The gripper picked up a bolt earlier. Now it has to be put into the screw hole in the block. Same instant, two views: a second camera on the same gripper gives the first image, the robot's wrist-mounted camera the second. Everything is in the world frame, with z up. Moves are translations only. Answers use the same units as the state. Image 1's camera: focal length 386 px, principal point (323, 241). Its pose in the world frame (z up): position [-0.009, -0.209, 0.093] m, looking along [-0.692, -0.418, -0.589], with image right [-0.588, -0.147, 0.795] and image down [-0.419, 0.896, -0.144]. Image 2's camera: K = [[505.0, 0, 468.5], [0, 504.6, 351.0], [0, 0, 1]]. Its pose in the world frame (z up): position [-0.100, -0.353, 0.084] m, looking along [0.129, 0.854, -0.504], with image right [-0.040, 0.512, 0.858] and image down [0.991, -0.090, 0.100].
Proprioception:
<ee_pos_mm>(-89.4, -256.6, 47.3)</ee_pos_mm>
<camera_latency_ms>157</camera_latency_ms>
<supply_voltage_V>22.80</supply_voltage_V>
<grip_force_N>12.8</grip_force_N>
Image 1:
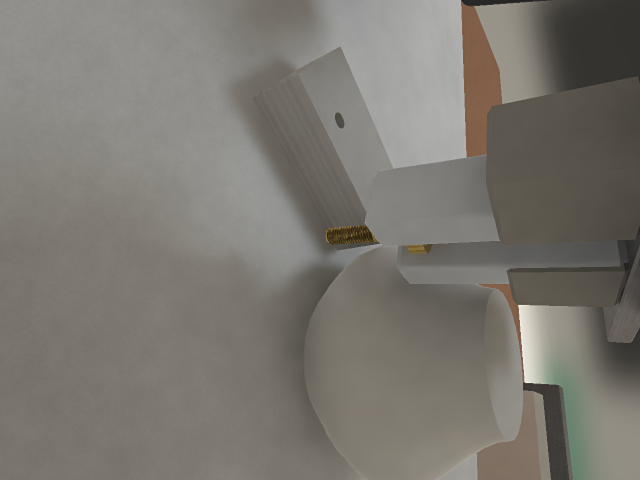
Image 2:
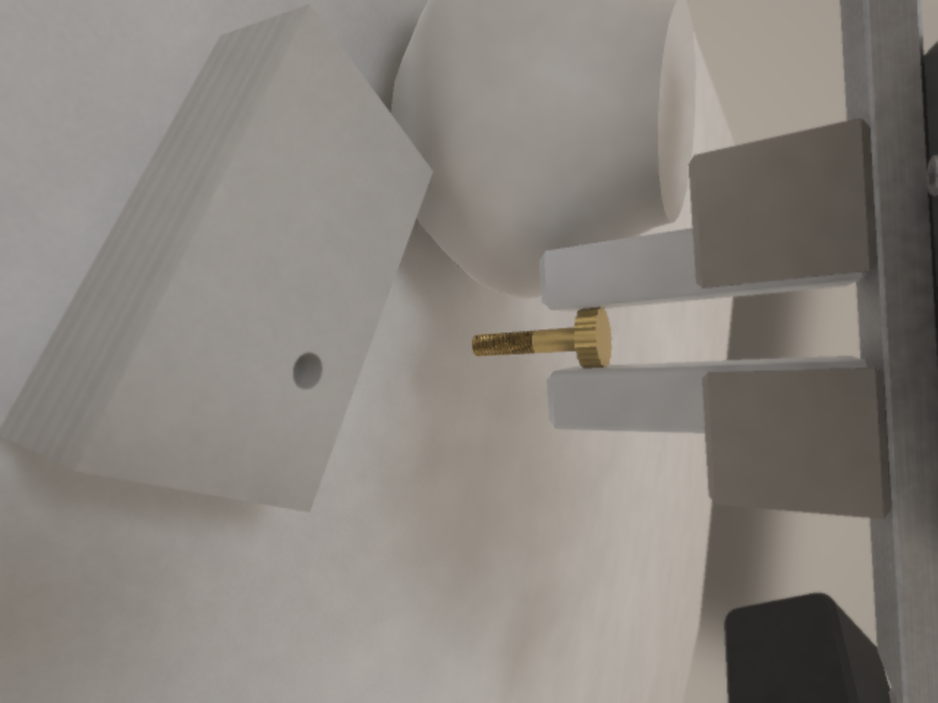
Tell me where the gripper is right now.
(-89.4, -256.6, 47.3)
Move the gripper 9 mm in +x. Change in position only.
(9.0, 0.0, 0.0)
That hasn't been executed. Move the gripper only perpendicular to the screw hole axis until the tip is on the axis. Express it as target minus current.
(0.5, -44.6, 0.0)
